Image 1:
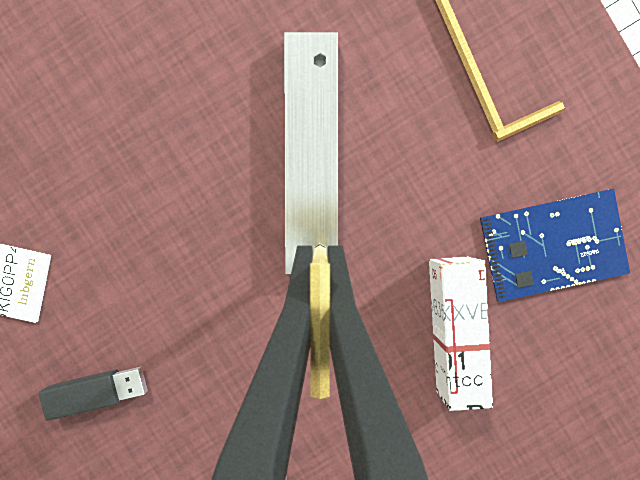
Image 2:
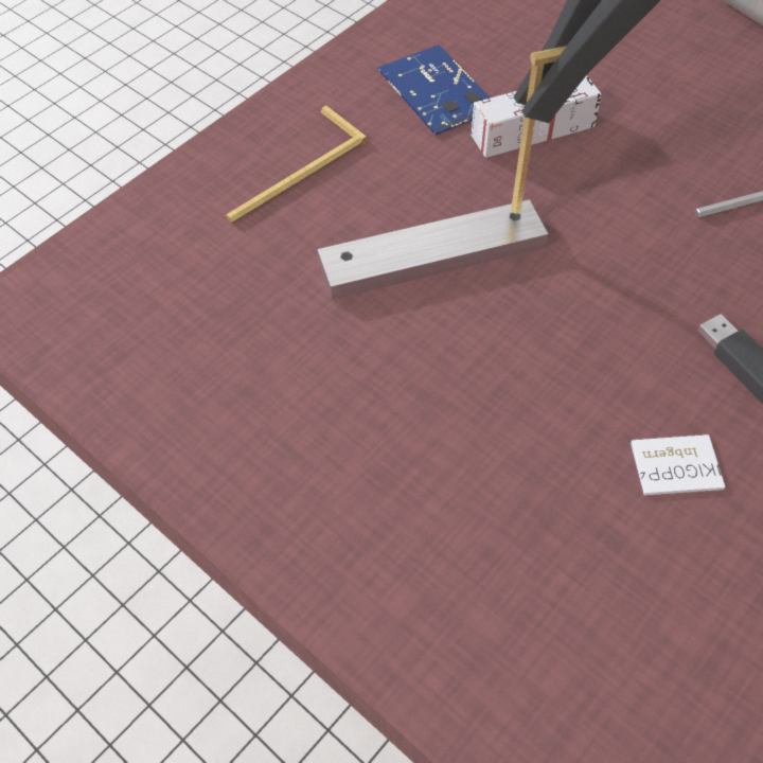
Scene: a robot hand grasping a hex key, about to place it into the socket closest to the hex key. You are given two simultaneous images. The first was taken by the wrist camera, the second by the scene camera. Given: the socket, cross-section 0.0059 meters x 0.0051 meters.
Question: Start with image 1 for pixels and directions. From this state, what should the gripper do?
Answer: It's lined up and straight, so slide it straight in.
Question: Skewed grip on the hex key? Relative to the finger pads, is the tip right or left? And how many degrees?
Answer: 0°
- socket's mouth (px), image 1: [319, 250]
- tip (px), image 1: [319, 251]
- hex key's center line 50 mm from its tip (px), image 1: [319, 261]
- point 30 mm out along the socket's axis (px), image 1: [319, 255]
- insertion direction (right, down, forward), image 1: [0.00, -0.04, 1.00]
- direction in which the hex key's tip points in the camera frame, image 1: [0.00, -0.04, 1.00]
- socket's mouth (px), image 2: [515, 216]
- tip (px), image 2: [516, 210]
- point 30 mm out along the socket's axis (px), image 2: [522, 168]
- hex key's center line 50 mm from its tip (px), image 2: [528, 126]
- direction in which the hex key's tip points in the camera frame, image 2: [0.02, 0.56, 0.83]
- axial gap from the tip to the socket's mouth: 3.9 mm
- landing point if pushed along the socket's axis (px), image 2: [515, 216]
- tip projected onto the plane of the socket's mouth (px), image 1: [320, 250]
